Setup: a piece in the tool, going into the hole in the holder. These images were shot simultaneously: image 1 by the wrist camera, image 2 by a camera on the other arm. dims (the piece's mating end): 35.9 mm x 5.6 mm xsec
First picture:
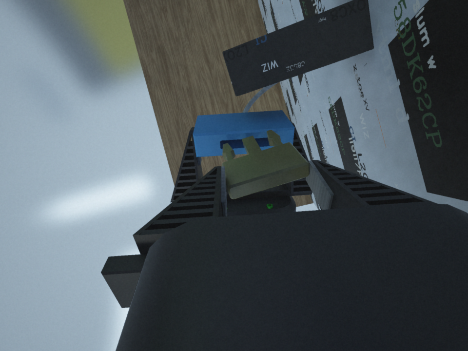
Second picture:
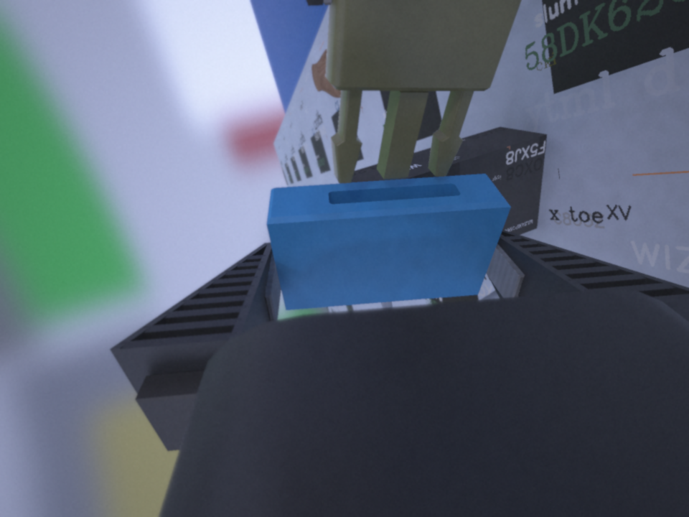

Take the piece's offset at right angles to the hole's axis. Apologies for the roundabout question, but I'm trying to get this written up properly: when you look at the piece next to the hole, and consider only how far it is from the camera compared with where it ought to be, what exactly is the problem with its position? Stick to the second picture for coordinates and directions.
It's too far from the camera
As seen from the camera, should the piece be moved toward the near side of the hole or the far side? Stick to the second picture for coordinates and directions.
near
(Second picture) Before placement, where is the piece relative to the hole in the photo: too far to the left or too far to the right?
It's too far to the left.
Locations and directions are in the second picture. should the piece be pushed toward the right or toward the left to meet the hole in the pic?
toward the right
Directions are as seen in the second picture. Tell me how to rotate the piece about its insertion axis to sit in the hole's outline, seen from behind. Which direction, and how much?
Clockwise, 11 degrees
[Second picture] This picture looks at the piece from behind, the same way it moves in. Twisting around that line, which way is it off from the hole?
Counterclockwise.
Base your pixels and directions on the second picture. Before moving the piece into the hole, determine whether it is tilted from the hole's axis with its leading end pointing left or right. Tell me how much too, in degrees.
7° left
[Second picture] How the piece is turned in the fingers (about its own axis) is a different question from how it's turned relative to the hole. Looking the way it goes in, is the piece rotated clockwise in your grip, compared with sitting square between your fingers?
No
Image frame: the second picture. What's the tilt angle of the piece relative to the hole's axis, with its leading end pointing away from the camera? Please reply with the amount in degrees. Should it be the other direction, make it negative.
-1
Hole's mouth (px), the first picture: (247, 143)
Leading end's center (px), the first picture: (248, 140)
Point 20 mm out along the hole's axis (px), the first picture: (251, 157)
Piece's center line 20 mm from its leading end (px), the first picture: (255, 155)
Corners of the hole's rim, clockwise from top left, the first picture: (219, 140), (275, 137), (275, 145), (220, 149)
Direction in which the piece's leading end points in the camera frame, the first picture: [-0.16, -0.53, 0.83]
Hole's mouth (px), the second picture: (393, 193)
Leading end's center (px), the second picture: (391, 174)
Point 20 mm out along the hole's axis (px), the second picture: (400, 122)
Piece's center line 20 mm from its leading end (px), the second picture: (407, 100)
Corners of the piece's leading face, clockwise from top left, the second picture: (333, 172), (438, 166), (447, 176), (339, 183)
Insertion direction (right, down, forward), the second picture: [0.02, 0.73, 0.69]
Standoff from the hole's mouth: 3.9 mm
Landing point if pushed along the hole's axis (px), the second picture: (390, 186)
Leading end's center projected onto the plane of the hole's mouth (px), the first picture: (247, 138)
